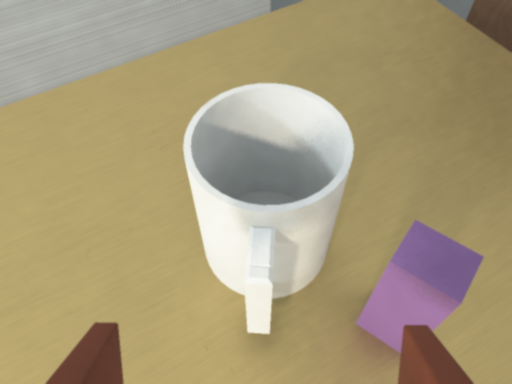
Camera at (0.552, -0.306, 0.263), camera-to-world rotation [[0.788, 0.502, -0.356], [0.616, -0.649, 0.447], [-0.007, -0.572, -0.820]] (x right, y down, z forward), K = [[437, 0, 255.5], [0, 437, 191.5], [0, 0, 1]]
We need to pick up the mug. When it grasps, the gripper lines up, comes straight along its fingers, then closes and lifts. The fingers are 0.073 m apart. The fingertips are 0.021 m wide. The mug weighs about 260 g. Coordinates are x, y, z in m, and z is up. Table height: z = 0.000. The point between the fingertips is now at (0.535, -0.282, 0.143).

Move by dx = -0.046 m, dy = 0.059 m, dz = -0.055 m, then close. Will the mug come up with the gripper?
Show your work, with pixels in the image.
Open fingertips: (181, 221) and (339, 221)
Their height above the table: 0.089 m
Way in: clear.
The fingers overlap it by 0.012 m from their tips.
Width at the pads: 0.046 m
Once gripped, the pads press on it head-on.
Weight: about 260 g
Center of mass: (266, 213)
The pads can hold that.
Answer: Yes
